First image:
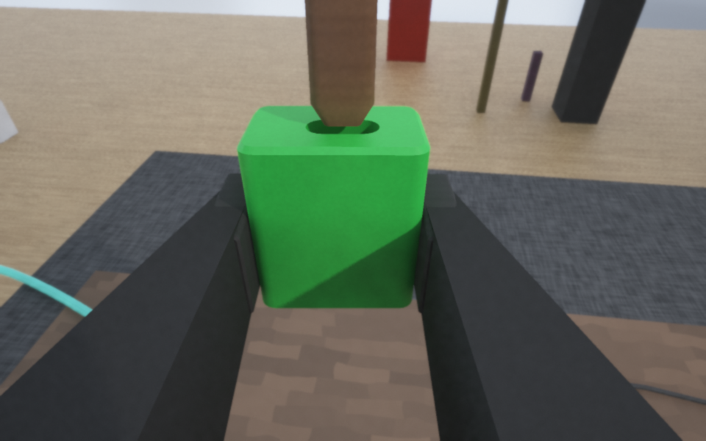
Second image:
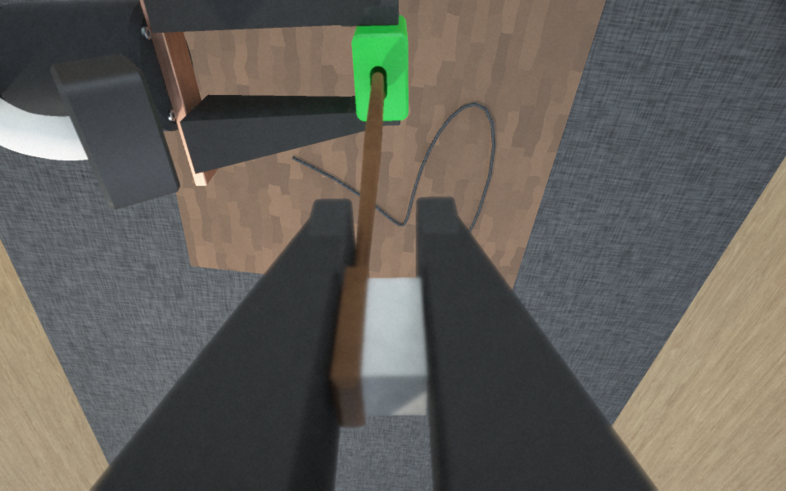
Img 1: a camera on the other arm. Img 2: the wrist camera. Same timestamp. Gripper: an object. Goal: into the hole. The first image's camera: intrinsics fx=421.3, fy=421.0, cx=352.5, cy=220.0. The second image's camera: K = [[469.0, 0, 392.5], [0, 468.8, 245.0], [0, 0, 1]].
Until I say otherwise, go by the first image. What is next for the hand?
It's lined up and straight, so push it straight in.
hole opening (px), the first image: (342, 126)
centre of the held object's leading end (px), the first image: (342, 123)
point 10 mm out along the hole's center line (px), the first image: (342, 72)
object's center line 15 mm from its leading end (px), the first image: (341, 38)
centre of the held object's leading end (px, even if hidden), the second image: (378, 84)
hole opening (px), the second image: (378, 84)
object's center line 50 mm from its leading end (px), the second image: (374, 132)
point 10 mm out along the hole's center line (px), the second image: (377, 91)
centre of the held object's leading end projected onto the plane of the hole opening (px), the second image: (378, 84)
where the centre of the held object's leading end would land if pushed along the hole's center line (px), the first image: (342, 126)
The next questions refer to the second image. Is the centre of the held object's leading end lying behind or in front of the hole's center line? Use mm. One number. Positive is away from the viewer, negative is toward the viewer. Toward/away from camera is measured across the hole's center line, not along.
0.0
